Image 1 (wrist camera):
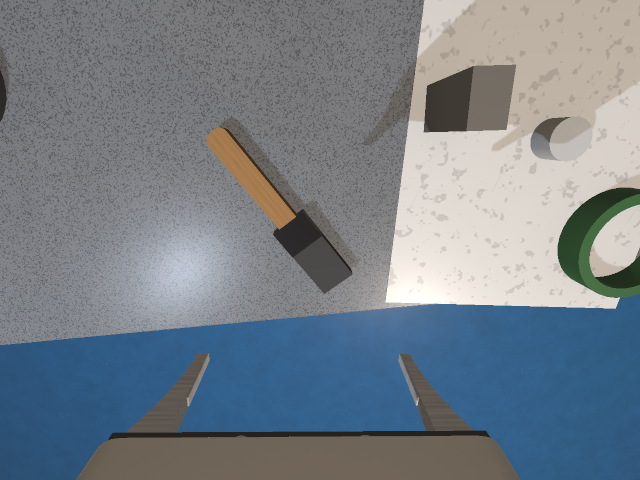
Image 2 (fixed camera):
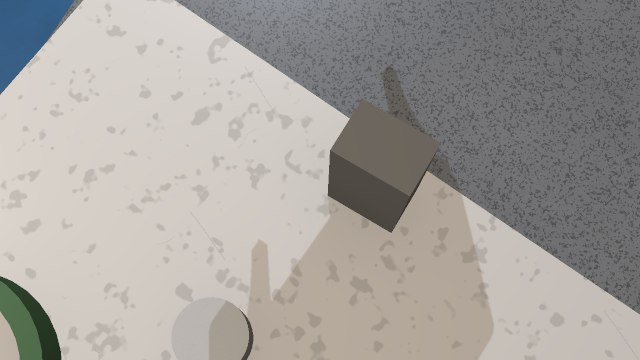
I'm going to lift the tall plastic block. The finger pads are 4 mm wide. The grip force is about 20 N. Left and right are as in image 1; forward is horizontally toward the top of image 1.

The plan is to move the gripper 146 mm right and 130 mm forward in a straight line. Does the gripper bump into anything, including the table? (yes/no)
no
